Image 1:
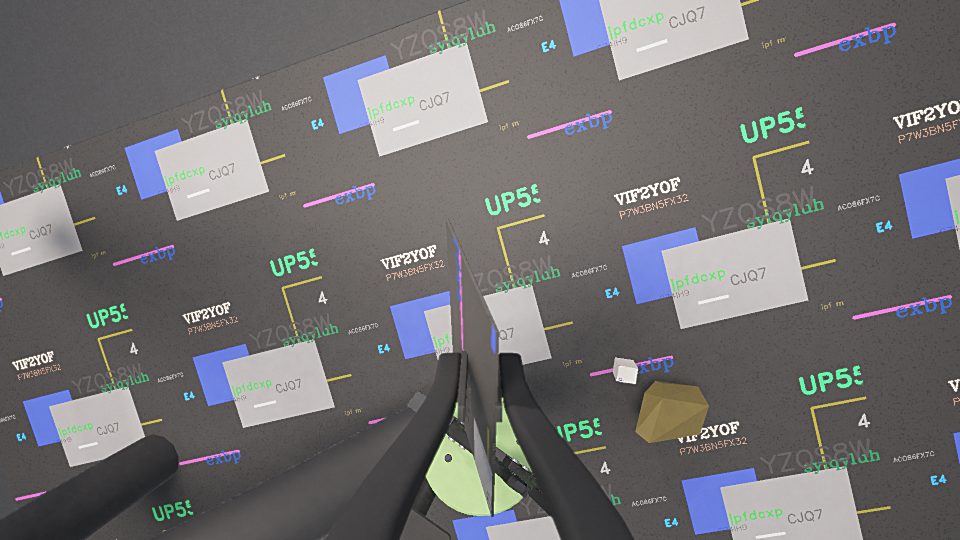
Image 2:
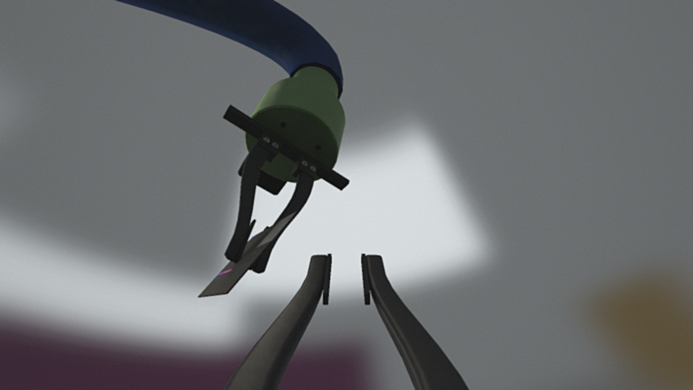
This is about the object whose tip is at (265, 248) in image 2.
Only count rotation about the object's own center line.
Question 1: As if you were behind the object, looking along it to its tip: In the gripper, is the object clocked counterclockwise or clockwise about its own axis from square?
Counterclockwise
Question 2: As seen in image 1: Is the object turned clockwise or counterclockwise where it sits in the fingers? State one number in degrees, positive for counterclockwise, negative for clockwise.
15.6
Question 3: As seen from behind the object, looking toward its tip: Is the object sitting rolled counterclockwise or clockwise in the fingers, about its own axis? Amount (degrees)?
Counterclockwise, 15.6°
